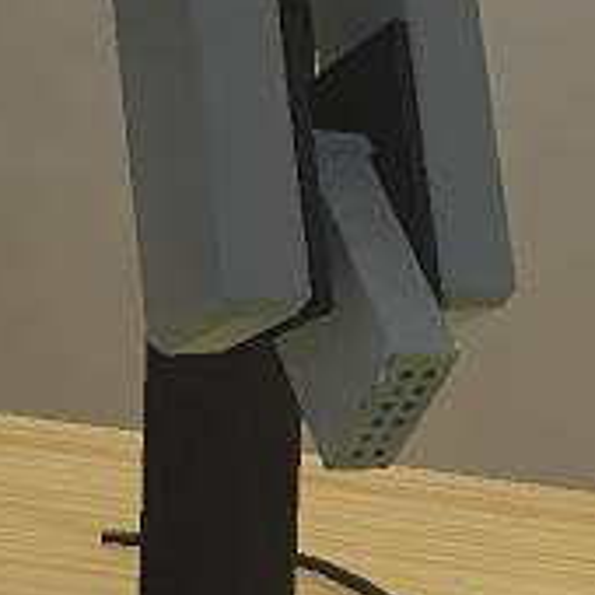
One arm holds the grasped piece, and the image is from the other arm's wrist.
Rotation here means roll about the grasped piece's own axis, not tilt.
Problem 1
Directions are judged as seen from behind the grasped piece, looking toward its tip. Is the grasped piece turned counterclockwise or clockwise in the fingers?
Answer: Counterclockwise
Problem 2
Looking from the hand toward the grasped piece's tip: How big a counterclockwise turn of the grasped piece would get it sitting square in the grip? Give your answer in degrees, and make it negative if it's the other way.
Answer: -5
